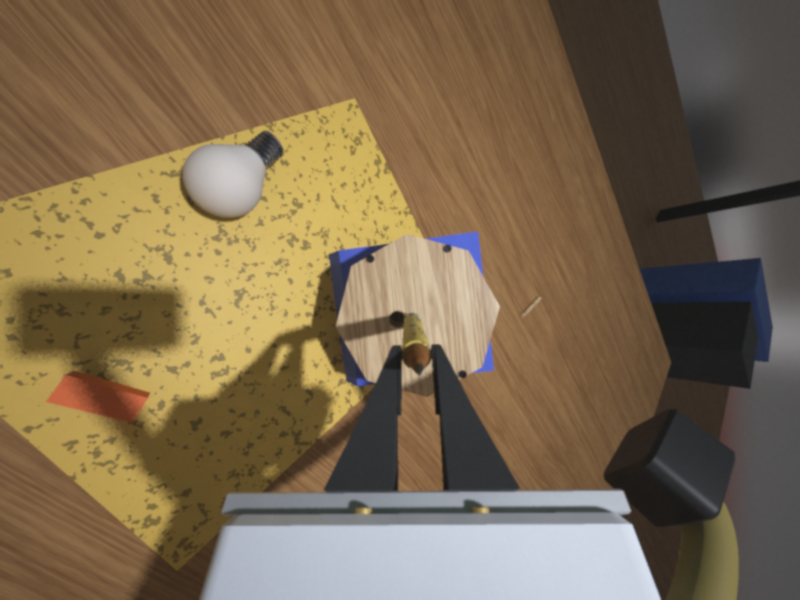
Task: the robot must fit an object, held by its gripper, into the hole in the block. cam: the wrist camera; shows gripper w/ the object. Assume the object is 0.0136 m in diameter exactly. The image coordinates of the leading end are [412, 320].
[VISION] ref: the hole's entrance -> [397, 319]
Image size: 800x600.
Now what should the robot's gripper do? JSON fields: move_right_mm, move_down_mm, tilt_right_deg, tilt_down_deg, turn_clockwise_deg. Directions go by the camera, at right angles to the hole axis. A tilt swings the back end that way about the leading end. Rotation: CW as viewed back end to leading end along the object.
{"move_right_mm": -13.2, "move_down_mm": 0.5, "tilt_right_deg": -1, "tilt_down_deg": 0, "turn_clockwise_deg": 0}
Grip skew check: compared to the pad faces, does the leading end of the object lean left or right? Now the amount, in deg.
left, 1.4 degrees
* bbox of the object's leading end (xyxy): [405, 313, 419, 327]
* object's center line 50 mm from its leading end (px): [413, 330]
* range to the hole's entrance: 26.7 cm
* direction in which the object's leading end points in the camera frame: [0.01, -0.06, 1.00]
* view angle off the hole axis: 7.8 degrees
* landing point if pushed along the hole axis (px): [412, 318]
